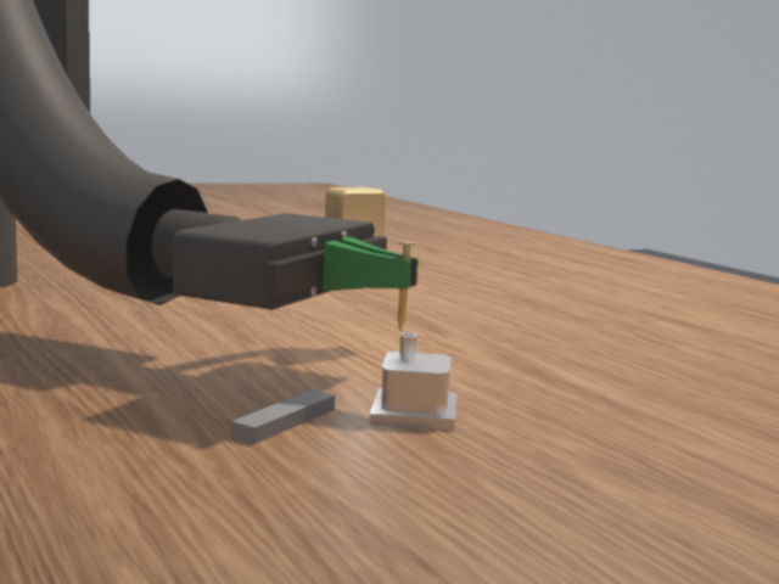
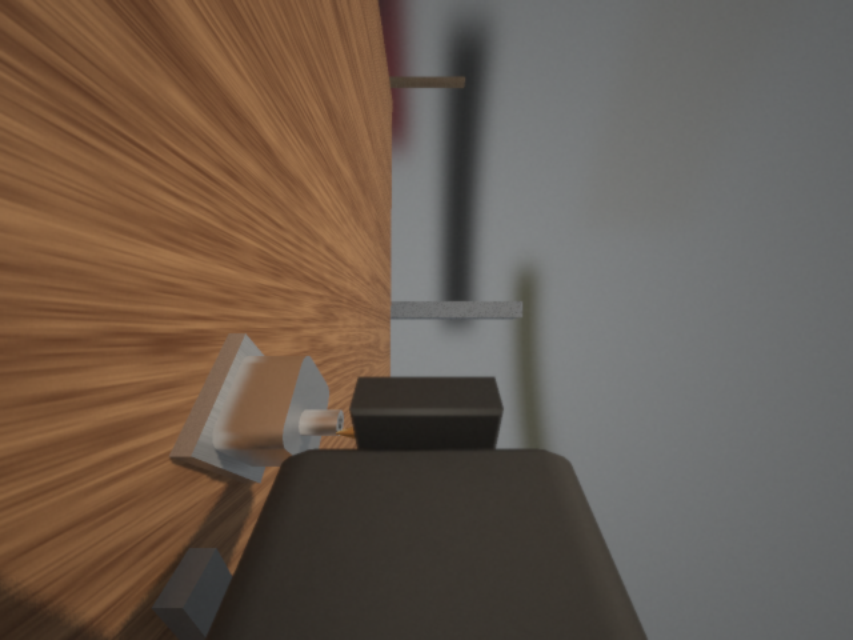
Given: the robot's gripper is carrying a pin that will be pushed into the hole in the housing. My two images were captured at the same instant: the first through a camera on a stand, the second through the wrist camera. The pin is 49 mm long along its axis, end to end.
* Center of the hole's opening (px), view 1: (408, 334)
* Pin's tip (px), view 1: (400, 332)
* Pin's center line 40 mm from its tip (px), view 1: (406, 259)
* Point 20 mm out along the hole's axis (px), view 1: (410, 298)
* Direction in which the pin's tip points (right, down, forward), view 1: [-0.08, 0.99, 0.13]
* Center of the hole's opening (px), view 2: (340, 422)
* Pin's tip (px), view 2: (335, 433)
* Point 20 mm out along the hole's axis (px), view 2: (392, 422)
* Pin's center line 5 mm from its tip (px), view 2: (349, 432)
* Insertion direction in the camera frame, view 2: [-1.00, 0.00, 0.00]
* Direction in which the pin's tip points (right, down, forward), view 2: [-1.00, 0.06, 0.04]
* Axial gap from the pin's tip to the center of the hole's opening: 0.2 mm
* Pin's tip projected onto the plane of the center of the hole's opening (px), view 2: (335, 433)
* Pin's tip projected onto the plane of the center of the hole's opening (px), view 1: (400, 332)
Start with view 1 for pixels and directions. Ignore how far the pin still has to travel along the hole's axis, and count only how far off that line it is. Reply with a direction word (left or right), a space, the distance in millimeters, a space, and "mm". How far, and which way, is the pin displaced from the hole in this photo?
left 4.7 mm
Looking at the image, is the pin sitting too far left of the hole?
Yes
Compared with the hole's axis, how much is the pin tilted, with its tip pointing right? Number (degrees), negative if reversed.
-1.8
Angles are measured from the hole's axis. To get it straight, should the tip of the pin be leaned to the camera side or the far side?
Lean it 3.7° to the far side.
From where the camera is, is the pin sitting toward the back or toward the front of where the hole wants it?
back
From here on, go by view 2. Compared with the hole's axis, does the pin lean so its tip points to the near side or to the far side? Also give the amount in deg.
Far side, 3.1 degrees
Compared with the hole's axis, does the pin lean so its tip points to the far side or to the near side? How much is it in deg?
Far side, 3.1 degrees
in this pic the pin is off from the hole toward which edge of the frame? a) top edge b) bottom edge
b
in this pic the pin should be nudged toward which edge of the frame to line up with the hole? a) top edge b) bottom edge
a
